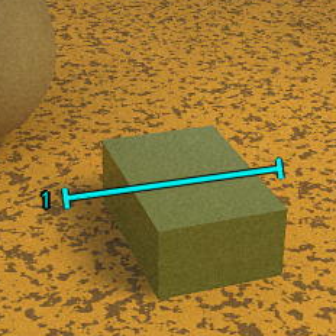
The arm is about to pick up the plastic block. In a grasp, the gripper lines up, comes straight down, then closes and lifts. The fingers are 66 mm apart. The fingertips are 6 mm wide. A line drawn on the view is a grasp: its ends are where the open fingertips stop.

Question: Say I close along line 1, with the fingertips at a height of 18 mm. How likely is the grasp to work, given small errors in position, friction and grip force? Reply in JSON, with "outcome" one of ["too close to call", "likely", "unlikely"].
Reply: {"outcome": "likely"}
